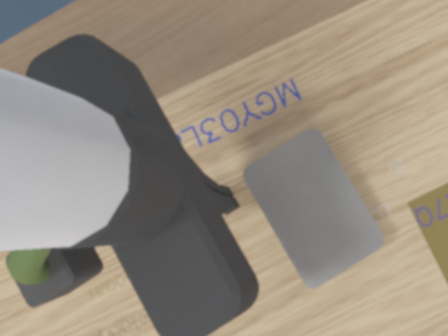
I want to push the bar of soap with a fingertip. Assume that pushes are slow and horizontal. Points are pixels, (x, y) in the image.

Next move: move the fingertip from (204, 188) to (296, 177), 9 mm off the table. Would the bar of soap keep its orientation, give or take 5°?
No

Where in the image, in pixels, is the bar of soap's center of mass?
(315, 207)

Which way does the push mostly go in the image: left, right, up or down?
right
